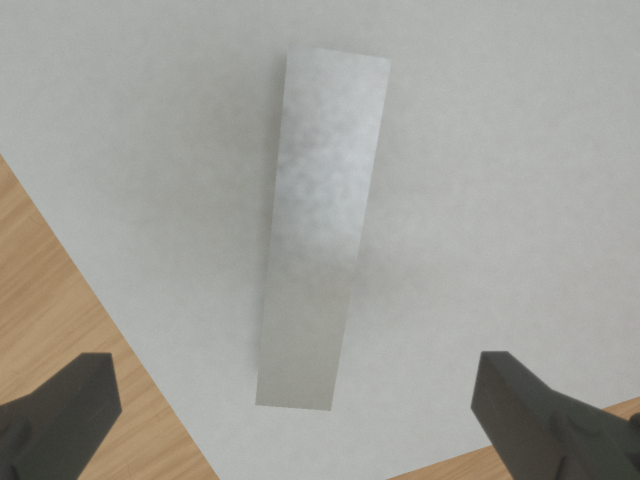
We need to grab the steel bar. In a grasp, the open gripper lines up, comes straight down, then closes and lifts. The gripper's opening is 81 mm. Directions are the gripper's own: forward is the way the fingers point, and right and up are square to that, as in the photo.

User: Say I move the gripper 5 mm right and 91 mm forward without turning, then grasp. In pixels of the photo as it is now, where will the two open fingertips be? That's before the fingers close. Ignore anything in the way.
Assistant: [227, 247] and [396, 249]

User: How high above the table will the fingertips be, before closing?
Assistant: 14 mm

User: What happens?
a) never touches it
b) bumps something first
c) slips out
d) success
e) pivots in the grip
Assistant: d
